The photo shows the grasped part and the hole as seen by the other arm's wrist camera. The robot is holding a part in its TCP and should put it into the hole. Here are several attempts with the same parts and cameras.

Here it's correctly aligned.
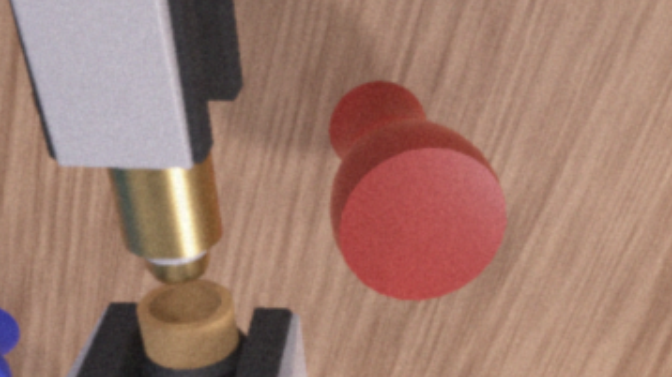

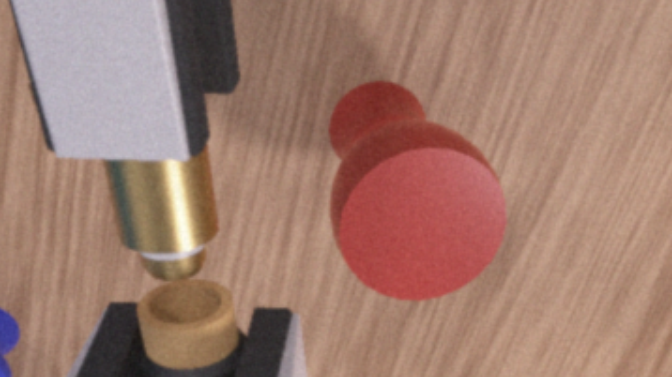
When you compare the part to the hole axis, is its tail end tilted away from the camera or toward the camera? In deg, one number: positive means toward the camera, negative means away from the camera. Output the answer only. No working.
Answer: -3
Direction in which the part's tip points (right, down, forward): [-0.02, 0.83, 0.56]
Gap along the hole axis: 6 mm

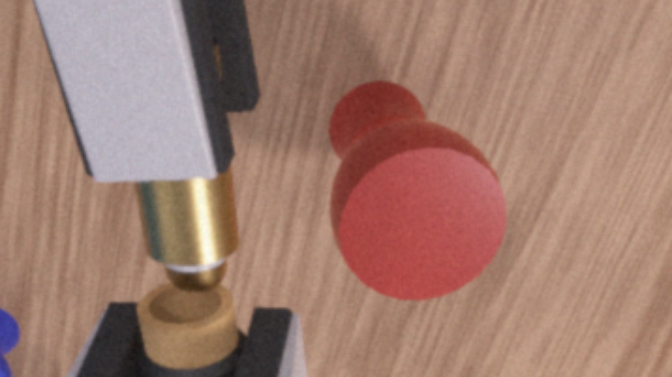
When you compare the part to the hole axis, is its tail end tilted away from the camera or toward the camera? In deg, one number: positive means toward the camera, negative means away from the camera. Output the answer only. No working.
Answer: -4
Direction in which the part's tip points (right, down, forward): [-0.03, 0.84, 0.55]
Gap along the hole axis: 0 mm

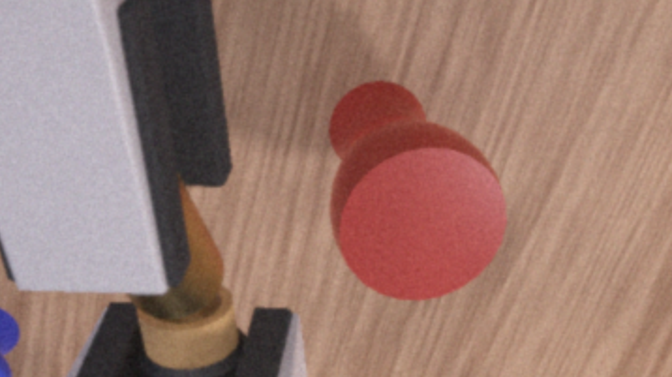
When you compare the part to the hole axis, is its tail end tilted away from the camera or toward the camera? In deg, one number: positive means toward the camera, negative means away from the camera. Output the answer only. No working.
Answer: +30
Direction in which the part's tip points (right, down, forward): [0.00, 0.35, 0.94]
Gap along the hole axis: 4 mm

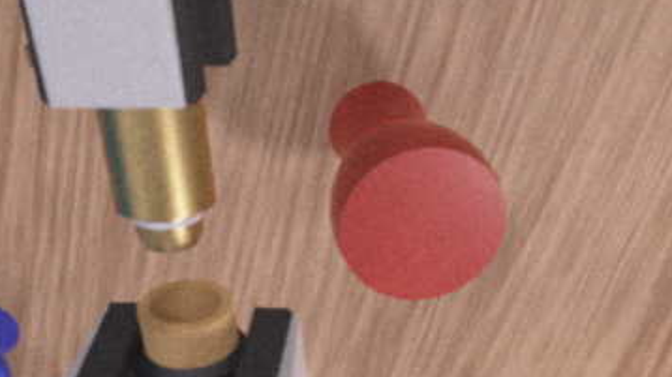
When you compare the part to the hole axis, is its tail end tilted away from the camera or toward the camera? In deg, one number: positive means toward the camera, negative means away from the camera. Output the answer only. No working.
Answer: -7
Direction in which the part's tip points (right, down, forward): [-0.01, 0.86, 0.51]
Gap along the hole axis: 11 mm

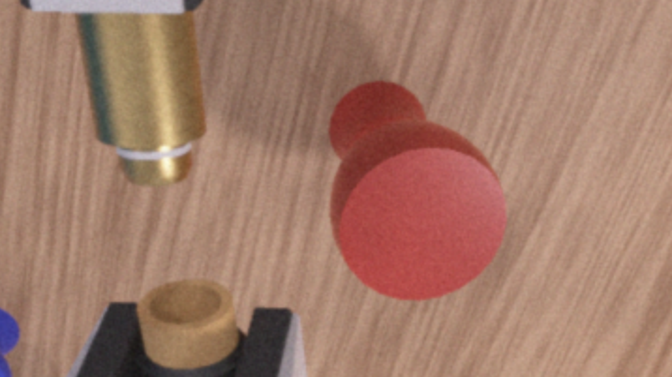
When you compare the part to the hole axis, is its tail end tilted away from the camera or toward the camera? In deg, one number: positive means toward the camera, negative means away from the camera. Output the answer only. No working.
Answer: -7
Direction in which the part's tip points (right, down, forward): [-0.03, 0.87, 0.50]
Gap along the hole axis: 23 mm
